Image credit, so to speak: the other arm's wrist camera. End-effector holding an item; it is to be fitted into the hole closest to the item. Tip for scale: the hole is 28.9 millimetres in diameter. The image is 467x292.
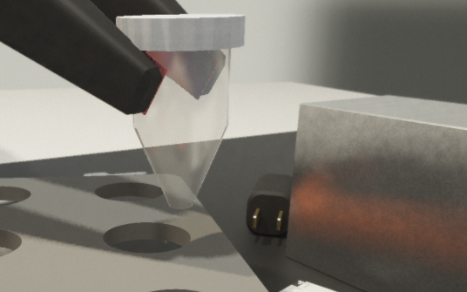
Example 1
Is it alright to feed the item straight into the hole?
Not yet. Tilt the item's upper end 2° to the far side, pivoting on its tip. Move the item 11 mm left and 5 mm to the far side. Then guide it straight in.
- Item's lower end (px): (180, 205)
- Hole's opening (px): (147, 236)
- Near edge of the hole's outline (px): (145, 253)
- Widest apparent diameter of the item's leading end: 23 px
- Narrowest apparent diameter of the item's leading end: 8 px
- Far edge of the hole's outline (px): (148, 222)
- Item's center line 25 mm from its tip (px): (180, 125)
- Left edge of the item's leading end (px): (169, 205)
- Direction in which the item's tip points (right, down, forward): [0.01, 0.92, 0.39]
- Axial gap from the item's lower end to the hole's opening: 12 mm
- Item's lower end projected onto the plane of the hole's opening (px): (179, 242)
